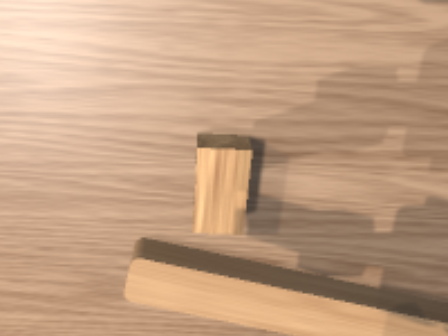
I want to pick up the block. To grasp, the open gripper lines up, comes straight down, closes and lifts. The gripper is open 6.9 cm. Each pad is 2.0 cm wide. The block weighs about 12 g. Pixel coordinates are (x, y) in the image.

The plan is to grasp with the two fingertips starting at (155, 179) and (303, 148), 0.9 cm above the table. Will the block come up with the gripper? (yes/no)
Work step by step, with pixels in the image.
Way in: clear.
The fingers overlap it by 1.2 cm from their tips.
Width at the pads: 2.8 cm
Once gripped, the pads press on it head-on.
Weight: about 12 g
Center of mass: (220, 184), 0.9 cm horizontally from the middle of where it's gripped
The pads can hold that.
Answer: yes
